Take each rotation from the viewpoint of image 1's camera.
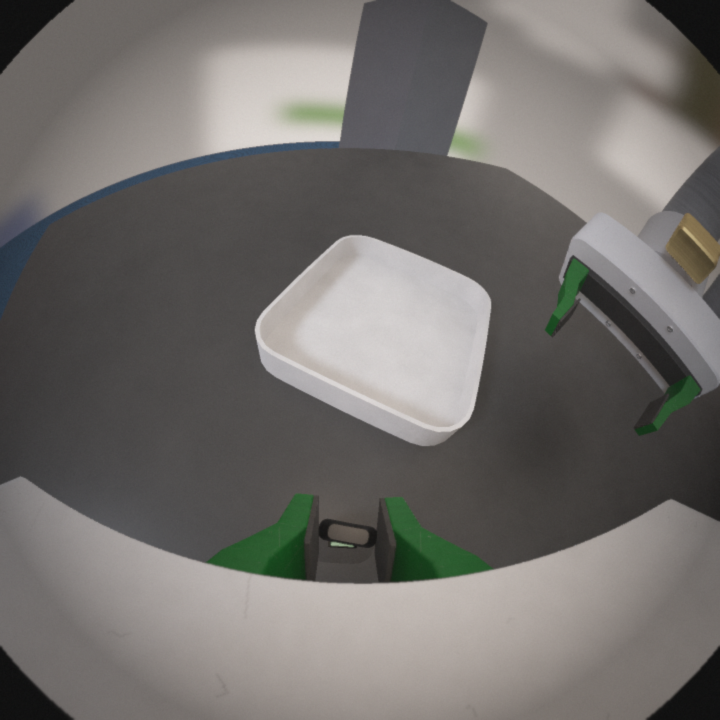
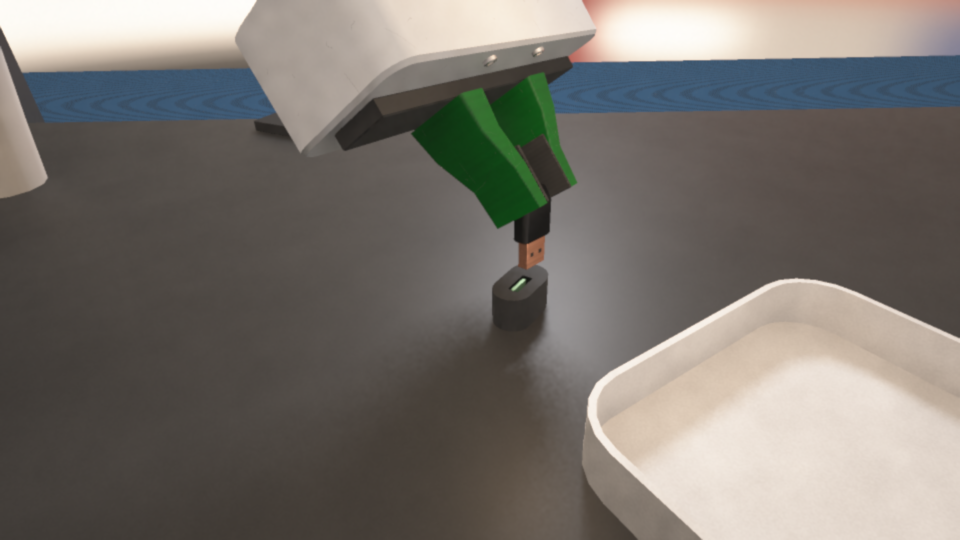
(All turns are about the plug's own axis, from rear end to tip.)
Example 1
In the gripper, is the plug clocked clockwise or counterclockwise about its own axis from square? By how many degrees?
9.2° clockwise
